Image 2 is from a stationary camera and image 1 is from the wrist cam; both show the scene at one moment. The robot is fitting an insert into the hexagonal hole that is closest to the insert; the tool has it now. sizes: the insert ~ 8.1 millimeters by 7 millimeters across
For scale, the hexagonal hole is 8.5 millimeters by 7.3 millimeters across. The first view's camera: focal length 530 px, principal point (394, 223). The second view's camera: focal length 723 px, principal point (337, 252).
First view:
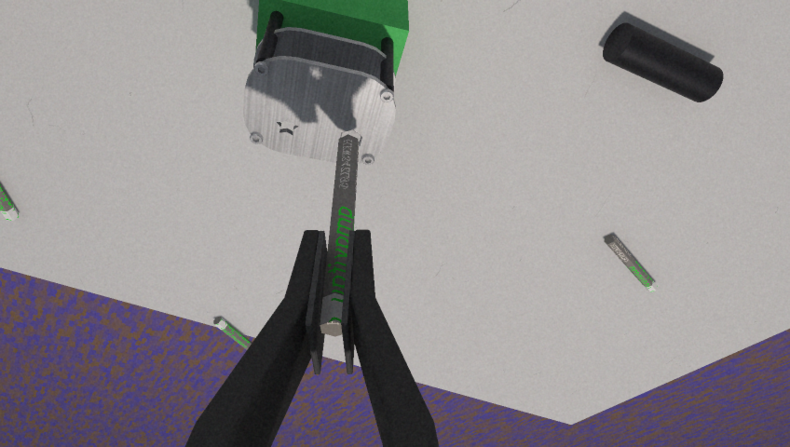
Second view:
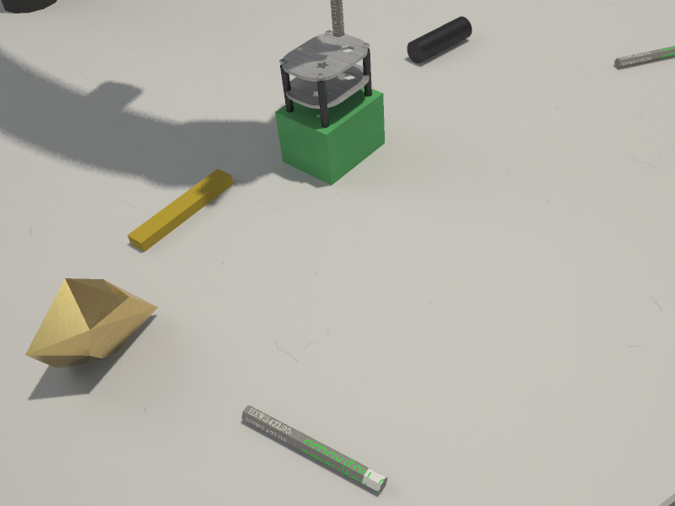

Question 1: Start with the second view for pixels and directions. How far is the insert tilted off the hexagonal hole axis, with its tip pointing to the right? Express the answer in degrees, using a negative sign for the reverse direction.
0
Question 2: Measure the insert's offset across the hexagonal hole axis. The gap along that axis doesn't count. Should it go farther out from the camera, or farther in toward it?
Farther in toward the camera, 2.7 mm.
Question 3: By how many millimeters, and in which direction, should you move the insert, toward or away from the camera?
2.7 mm toward the camera
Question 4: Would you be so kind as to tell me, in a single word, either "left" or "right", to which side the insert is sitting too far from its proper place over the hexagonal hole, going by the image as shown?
left
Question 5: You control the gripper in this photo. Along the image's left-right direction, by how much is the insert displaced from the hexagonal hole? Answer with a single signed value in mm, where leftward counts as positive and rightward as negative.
+5.0 mm
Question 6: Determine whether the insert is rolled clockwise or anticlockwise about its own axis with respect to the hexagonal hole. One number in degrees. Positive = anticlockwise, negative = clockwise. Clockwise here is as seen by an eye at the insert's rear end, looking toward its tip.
15
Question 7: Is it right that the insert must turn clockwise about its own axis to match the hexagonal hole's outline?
yes
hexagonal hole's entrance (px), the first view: (350, 139)
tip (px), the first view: (348, 143)
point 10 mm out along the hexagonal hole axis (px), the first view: (349, 156)
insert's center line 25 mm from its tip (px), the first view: (345, 191)
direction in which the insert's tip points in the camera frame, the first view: [-0.01, -0.75, 0.67]
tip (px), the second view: (338, 34)
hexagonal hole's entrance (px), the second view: (347, 48)
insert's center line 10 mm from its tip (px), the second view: (337, 19)
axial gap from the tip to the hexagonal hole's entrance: 9.0 mm
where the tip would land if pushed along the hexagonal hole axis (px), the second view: (339, 47)
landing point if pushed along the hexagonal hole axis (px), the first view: (350, 127)
